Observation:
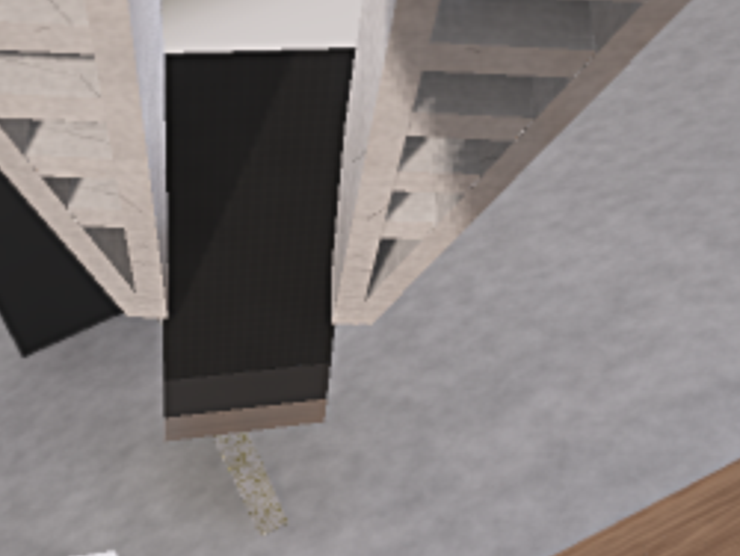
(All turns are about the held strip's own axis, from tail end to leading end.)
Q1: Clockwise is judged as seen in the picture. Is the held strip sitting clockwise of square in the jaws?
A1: No
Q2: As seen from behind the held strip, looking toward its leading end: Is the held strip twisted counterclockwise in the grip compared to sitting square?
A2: Yes
